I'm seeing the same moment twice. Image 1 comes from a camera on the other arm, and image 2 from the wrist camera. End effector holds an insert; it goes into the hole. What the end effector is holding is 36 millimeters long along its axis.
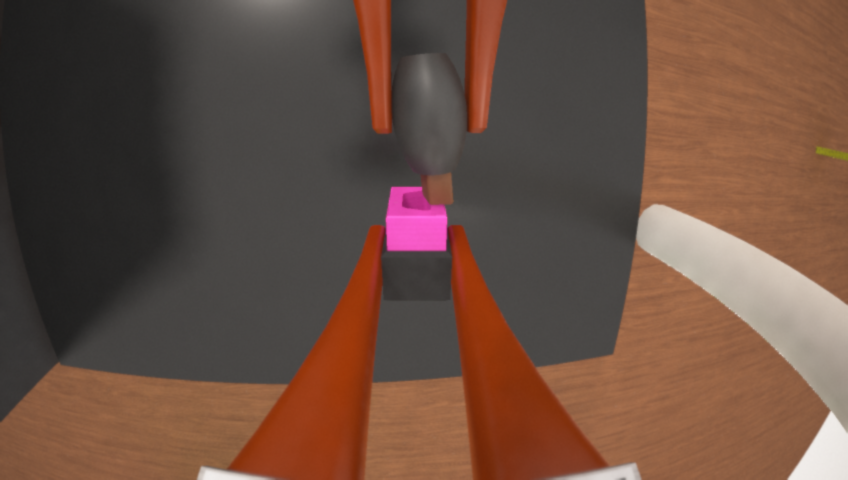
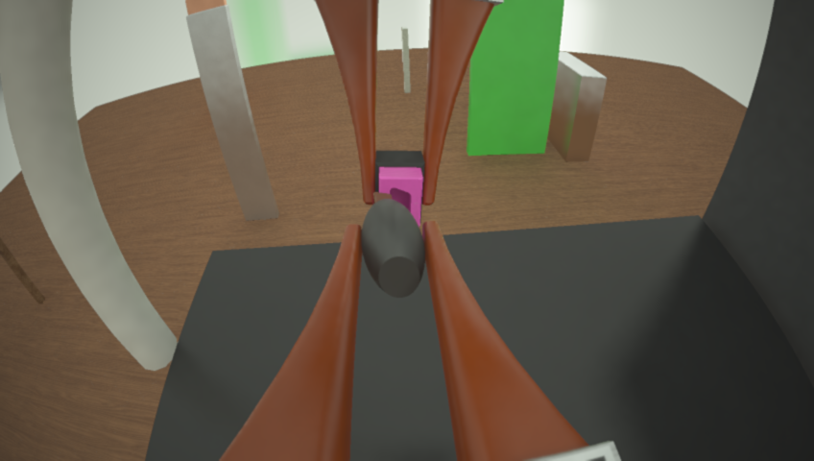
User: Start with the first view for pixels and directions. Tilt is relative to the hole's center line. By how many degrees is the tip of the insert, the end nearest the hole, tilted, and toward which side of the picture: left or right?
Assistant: 6° to the right

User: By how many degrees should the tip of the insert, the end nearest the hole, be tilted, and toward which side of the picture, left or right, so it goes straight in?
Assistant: 6° to the left

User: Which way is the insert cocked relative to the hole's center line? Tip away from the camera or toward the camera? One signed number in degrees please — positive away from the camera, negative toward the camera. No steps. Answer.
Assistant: -3

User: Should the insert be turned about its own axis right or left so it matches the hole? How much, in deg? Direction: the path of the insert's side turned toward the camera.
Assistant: left, 11°

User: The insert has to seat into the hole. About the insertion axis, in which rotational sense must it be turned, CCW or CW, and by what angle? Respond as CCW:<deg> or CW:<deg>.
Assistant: CW:11

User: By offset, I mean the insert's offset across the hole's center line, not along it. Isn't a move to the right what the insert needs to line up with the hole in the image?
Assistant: No

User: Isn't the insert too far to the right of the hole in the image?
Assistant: Yes
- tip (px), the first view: (436, 198)
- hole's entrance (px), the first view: (416, 199)
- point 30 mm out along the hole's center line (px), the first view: (416, 83)
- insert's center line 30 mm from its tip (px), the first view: (425, 81)
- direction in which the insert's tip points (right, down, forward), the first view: [0.10, 0.91, 0.41]
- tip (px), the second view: (384, 206)
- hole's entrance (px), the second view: (400, 207)
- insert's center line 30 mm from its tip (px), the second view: (396, 262)
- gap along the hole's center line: 1 mm
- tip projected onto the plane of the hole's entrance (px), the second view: (384, 205)
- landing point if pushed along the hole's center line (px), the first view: (436, 200)

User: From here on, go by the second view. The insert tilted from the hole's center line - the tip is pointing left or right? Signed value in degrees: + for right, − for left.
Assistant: -6

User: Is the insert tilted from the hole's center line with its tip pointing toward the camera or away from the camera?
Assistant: toward

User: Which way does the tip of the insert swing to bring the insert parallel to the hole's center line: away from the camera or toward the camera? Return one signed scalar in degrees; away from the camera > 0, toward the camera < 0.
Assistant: +3
